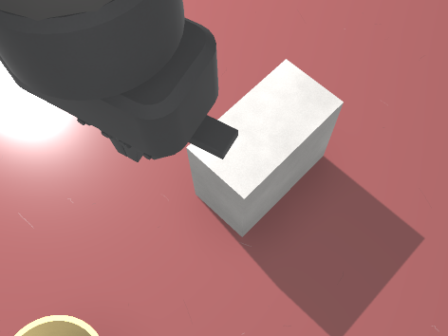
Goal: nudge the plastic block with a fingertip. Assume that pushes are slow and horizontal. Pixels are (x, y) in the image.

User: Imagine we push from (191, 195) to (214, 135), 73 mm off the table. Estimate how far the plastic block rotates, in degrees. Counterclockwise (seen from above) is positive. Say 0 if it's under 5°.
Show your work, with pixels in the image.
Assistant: In the image, it goes mostly up.
The center of mass is at (263, 152). Projected to the push's height, it's at (265, 134).
The push's line passes left of the center of mass.
Pushing up, left of the center of mass, turns it clockwise.
Answer: -18
